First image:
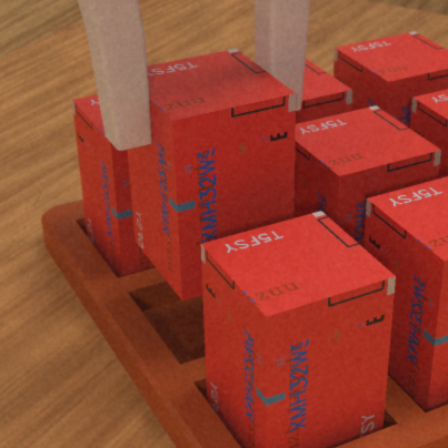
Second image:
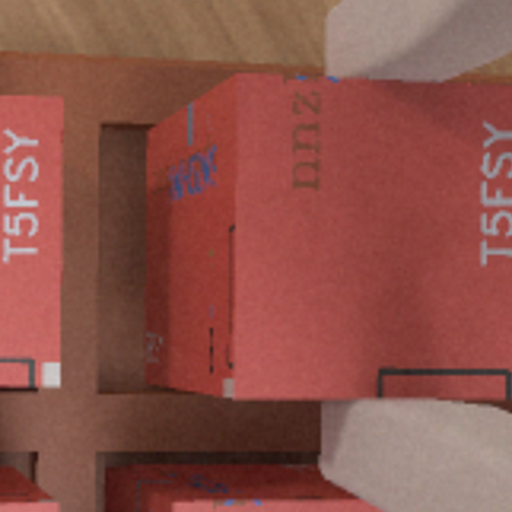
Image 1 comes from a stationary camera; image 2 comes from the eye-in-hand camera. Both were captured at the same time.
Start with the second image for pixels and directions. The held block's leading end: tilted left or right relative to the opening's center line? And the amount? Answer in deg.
0°

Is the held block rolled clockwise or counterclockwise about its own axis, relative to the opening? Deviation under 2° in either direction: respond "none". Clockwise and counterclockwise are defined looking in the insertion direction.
none

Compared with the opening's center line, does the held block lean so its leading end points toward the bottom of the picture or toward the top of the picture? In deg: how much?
0°

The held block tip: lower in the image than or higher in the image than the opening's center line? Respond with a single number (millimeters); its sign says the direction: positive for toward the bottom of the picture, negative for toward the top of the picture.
0

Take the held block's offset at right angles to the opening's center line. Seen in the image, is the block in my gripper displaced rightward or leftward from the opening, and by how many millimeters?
Rightward, 1 mm

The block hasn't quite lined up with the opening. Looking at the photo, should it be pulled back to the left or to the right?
It should be pulled back to the left.
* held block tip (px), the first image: [212, 254]
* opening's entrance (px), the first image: [214, 307]
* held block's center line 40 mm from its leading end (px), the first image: [207, 117]
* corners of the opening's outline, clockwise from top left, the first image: [127, 291], [243, 258], [305, 324], [180, 364]
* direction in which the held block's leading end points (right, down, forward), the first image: [-0.01, 0.84, 0.55]
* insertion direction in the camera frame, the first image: [-0.01, 0.84, 0.54]
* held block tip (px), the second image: [267, 260]
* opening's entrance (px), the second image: [230, 260]
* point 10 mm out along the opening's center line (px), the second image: [247, 258]
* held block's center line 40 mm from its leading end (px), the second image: [362, 244]
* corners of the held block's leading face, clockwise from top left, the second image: [147, 131], [387, 140], [384, 384], [144, 383]
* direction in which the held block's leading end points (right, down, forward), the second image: [-0.21, -0.02, 0.98]
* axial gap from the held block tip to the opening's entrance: 17 mm
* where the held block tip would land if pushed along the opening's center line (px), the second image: [237, 264]
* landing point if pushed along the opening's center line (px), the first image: [214, 305]
